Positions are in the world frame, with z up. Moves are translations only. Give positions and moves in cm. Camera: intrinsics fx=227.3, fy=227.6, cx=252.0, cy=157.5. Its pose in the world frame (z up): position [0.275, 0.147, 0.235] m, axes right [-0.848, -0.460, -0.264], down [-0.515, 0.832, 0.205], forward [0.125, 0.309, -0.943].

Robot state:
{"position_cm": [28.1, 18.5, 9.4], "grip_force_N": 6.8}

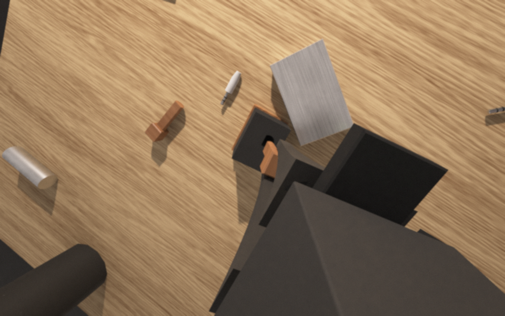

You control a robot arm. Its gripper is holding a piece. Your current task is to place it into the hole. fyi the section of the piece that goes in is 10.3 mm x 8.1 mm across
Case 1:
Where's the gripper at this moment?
[28.1, 18.5, 9.4]

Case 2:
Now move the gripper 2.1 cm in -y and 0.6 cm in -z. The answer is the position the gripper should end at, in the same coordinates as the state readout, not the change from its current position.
[28.1, 16.4, 8.8]
